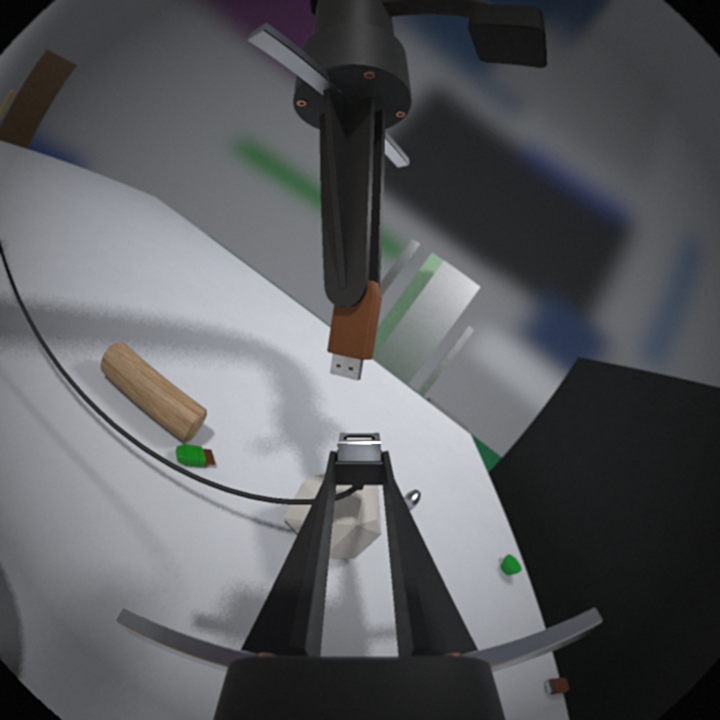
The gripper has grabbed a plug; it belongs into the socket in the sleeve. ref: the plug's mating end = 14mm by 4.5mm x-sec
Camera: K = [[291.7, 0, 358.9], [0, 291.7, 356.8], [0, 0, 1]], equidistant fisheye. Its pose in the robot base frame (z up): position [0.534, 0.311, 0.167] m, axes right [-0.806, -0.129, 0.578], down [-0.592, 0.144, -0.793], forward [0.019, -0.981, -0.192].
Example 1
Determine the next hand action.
Tilt the plug's tail end 9° left and 7° toward the camera, pivoting on its tip. Twist it 30° counterclockwise, as seen from its tail end. Move the plug 5.7 mm right and 0.6 mm away from the camera. Then slide it straight in.

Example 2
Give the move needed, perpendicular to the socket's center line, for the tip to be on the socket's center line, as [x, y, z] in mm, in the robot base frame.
[-4.5, -1.5, 3.3]

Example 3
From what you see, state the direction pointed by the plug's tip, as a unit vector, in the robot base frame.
[-0.46, 0.07, -0.89]

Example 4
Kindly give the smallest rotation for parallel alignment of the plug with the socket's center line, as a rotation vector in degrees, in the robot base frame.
[-7, 8, 4]
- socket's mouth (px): (359, 437)
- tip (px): (345, 376)
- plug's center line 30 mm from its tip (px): (356, 306)
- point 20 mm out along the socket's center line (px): (359, 396)
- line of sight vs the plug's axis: 80°
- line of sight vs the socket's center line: 62°
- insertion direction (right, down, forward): [0.00, 0.98, 0.22]
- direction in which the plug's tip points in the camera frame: [-0.16, 0.98, 0.10]
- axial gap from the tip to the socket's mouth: 29.4 mm
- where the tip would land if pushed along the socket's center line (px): (346, 438)
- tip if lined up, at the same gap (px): (359, 376)
